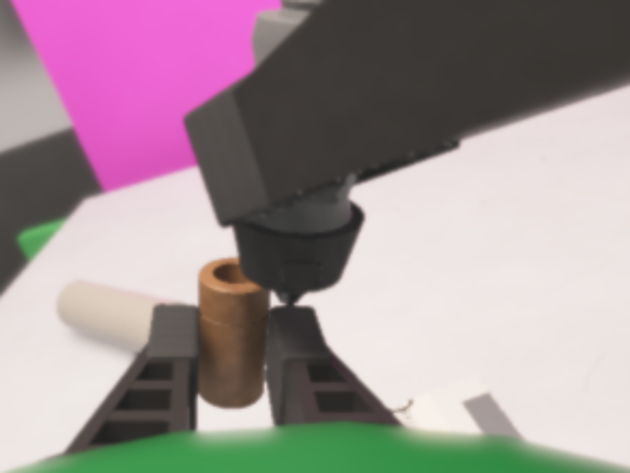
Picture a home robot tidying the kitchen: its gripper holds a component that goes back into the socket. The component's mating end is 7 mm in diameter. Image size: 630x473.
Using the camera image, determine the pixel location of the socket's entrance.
x=235, y=272

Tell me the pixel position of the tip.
x=288, y=300

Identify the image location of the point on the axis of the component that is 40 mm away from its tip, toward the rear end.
x=312, y=27

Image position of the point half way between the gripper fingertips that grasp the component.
x=284, y=151

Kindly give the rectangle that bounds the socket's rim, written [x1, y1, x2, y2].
[212, 262, 258, 283]

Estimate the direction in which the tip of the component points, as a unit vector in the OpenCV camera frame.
[-0.02, 0.88, 0.48]

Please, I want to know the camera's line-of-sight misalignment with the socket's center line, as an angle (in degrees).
62.3°

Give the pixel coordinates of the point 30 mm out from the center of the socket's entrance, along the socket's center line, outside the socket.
x=243, y=90

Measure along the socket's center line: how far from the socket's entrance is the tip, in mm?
0.1 mm

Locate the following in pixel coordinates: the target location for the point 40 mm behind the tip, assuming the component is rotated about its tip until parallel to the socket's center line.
x=312, y=27

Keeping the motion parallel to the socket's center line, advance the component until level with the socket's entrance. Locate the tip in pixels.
x=288, y=301

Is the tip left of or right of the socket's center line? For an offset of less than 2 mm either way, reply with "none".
Right

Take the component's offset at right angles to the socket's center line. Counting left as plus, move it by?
8.7 mm

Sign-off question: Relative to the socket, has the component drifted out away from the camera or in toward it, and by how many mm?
In toward the camera, 8.2 mm

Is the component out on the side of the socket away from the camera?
No

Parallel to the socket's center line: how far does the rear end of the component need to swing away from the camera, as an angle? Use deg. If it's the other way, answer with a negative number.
0.0
